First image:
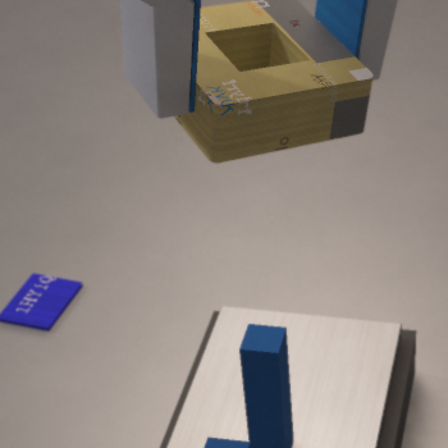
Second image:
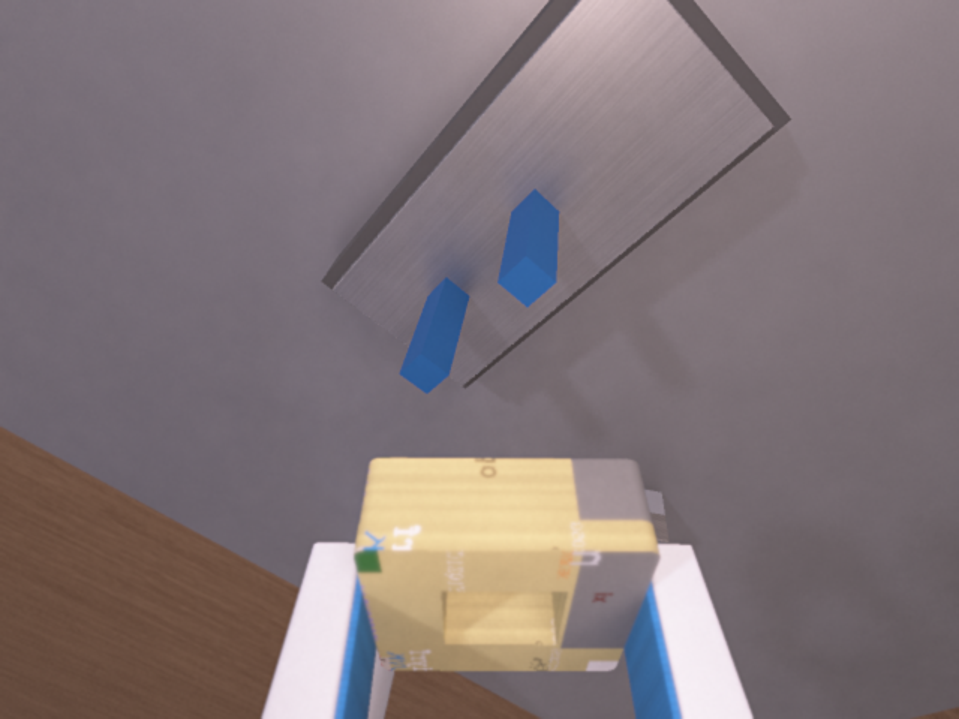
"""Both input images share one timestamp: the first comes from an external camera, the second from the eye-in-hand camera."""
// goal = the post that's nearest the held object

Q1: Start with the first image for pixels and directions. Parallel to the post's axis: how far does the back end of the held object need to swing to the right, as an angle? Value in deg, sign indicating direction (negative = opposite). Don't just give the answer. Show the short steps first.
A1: Leading end at (251, 103)
10 mm back along its center line: (255, 69)
If it were straight, that would be at (249, 68)
The difference has a component of 5.9 px to the right
At about 3.92 px/mm, that's 5.9 / 3.92 = 1.5 mm
Its back end leans asin(1.5 / 10) = 9° that way, so its leading end points to the left
Final answer: -9

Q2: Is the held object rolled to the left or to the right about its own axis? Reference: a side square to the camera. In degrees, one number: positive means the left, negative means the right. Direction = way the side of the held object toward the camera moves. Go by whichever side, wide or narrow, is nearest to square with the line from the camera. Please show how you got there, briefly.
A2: Across its leading end, its midline runs from (173, 117) to (324, 89)
Square to the camera, that would run from (166, 92) to (335, 113)
So it's rolled about 30° to the right
Final answer: -30

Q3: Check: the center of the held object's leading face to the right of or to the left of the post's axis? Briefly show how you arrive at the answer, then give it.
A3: Leading end at (251, 103), post at (263, 338)
Gap along the axis ≈ 85.2 mm
Pushed straight on, it lands at (271, 346)
Its miss has a component of 7.2 px to the right
Scale that way ≈ 3.24 px/mm
Offset = 7.2 / 3.24 = 2.2 mm
Final answer: Right

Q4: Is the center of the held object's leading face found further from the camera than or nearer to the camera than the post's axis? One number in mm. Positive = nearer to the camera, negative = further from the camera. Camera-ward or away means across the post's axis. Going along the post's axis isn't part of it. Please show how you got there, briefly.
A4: The first image: leading end at (251, 103), post at (263, 338)
The second image: leading end at (500, 531), post at (526, 282)
Let g be the gap along the axis, d the offset away from the first image's camera, and s the offset to the right in the first image
s ≈ 2.2 mm
In the first image it looks 61.5 mm out along the axis: 0.75 g + 0.66 d = 61.5
In the second image it looks 46.4 mm out along the axis: 0.5 g - 0.8 d + 0.33 s = 46.4
Solving: g = 85.3 mm, d = -3.8 mm
Final answer: 3.8
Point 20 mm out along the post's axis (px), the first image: (258, 288)
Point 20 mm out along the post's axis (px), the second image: (522, 319)
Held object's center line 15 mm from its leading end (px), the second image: (502, 610)
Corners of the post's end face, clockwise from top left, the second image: (497, 282), (526, 256), (556, 282), (527, 307)
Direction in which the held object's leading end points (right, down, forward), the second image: [0.00, -0.68, 0.74]
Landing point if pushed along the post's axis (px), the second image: (526, 296)
